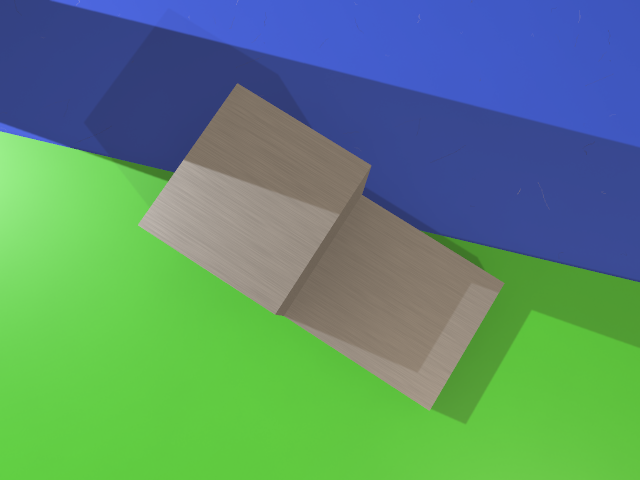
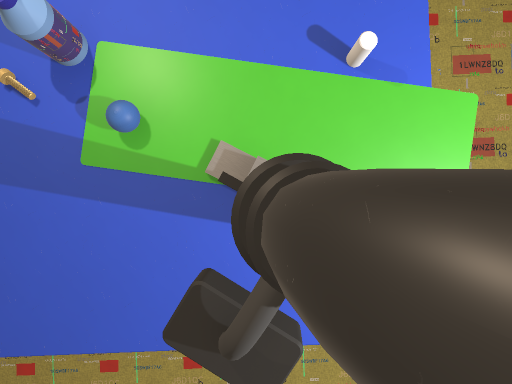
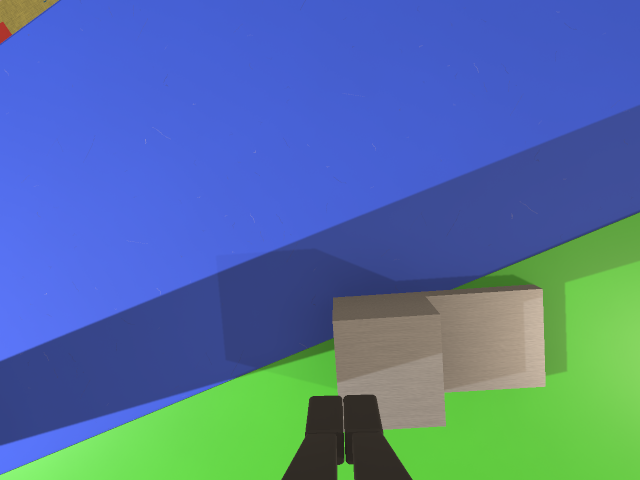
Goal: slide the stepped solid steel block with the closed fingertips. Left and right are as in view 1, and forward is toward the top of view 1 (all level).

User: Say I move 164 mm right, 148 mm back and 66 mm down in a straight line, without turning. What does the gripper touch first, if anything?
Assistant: Nothing
